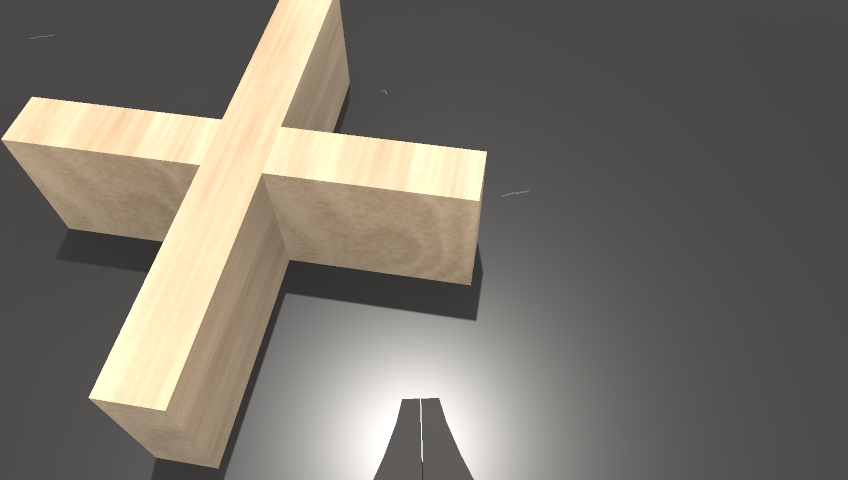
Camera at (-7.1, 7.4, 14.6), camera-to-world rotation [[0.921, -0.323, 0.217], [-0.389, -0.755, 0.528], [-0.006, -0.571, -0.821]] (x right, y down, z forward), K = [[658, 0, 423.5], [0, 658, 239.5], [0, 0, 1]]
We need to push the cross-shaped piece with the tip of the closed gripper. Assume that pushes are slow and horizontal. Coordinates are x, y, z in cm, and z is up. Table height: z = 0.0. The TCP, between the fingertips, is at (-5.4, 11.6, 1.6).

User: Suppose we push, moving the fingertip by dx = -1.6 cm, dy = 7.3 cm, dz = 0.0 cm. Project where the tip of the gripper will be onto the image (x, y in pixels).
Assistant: (253, 189)

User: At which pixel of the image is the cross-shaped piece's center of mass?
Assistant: (257, 193)

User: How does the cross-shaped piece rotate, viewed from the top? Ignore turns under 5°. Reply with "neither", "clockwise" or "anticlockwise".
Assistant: neither
